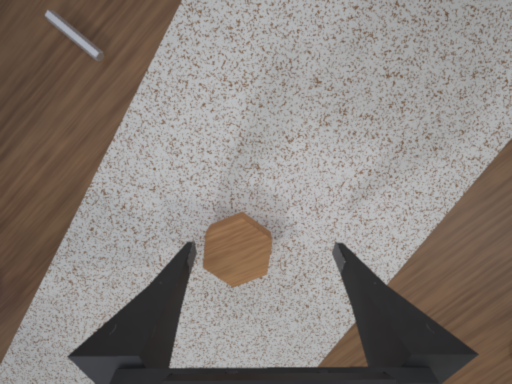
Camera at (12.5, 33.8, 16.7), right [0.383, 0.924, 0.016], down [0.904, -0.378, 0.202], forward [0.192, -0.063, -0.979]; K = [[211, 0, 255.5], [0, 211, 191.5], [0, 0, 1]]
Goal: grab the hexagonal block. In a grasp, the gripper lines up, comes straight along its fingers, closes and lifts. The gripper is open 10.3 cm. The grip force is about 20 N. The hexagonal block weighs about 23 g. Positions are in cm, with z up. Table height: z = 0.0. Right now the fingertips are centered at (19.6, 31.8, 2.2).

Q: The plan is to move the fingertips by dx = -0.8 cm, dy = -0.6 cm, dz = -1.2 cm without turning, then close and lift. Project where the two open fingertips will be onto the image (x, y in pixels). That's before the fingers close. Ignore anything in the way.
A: (188, 234) and (317, 234)

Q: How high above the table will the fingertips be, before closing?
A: 1.0 cm

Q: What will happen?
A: It's held firmly, and lifts cleanly.

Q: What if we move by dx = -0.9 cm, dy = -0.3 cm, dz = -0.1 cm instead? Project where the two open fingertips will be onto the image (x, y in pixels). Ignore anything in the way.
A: (187, 237) and (325, 237)

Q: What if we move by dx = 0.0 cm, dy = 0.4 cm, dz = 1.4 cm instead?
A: (195, 254) and (345, 254)
